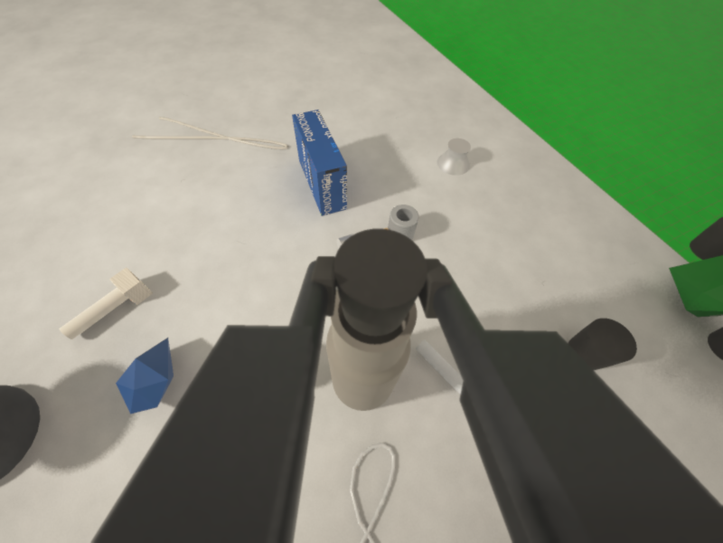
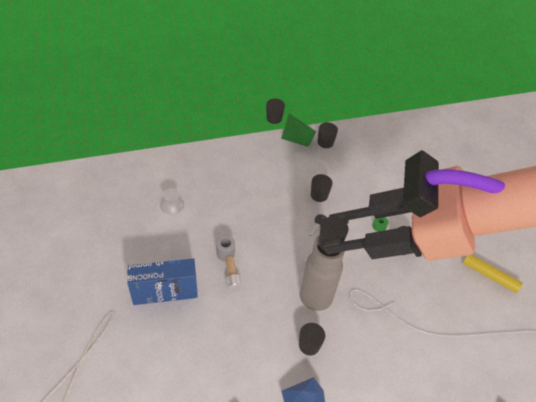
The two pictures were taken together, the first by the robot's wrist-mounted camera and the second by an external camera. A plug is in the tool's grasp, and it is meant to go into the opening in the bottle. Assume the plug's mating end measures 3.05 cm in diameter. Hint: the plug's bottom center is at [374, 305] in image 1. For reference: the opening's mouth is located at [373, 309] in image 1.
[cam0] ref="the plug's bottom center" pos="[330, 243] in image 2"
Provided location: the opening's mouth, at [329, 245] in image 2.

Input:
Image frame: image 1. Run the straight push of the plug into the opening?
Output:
Yes. It's lined up and straight, so push it straight in.

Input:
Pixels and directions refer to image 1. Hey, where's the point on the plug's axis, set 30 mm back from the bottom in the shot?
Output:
[380, 268]

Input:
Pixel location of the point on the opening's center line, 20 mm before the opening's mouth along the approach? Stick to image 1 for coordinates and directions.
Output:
[377, 288]

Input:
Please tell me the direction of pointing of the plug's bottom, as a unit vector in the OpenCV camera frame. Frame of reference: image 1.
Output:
[-0.02, 0.53, 0.85]

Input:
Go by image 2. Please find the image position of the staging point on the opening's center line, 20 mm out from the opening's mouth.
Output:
[332, 236]

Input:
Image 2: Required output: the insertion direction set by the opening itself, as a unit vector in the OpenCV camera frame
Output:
[-0.06, 0.62, 0.78]

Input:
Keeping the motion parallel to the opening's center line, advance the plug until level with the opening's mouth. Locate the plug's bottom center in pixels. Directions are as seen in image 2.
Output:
[329, 245]

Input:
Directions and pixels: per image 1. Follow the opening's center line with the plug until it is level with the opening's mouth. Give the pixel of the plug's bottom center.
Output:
[373, 310]
